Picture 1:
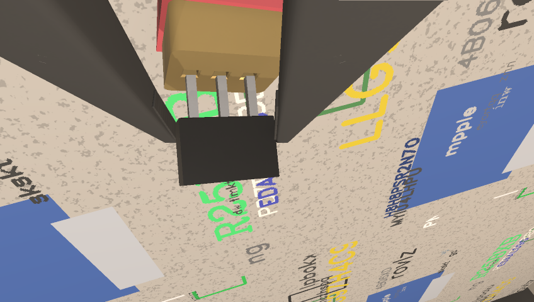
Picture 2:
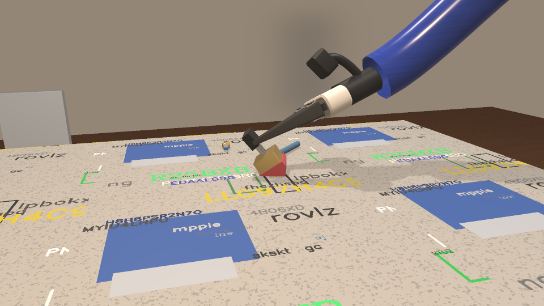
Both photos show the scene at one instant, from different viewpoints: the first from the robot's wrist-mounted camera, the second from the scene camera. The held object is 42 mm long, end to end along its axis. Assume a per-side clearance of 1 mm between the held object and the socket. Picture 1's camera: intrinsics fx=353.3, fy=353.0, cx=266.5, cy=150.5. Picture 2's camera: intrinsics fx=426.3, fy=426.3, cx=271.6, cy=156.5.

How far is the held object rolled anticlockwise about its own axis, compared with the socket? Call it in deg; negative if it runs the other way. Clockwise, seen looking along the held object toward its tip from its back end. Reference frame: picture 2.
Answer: 0
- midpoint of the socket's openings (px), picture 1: (221, 75)
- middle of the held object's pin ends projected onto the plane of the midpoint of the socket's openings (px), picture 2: (264, 153)
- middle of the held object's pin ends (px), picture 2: (264, 153)
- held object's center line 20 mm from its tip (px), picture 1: (224, 126)
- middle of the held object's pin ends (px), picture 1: (220, 76)

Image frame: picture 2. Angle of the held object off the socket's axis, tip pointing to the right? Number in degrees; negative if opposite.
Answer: +6

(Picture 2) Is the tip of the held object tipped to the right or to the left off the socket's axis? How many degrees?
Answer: 6° right
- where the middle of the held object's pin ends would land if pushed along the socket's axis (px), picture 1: (220, 75)

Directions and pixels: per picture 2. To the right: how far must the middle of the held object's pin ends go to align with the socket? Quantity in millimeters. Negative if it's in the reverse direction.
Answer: 0

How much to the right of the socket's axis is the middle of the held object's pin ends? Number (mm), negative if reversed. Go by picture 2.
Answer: 0
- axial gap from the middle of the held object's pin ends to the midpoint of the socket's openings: 1 mm
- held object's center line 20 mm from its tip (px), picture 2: (255, 143)
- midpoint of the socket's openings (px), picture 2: (264, 153)

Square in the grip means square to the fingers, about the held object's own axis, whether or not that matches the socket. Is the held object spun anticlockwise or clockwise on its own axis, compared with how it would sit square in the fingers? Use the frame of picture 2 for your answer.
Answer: clockwise

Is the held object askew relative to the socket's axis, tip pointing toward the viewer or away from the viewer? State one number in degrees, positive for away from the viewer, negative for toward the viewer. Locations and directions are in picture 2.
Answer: 0
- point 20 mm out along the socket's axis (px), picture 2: (257, 143)

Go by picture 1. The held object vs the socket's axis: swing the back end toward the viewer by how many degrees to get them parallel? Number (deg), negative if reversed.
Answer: +6

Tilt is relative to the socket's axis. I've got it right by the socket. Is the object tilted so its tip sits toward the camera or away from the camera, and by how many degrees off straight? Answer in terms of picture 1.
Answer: Tip toward the camera, 6°

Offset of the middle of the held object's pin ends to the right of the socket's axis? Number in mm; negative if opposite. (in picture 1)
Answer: 0
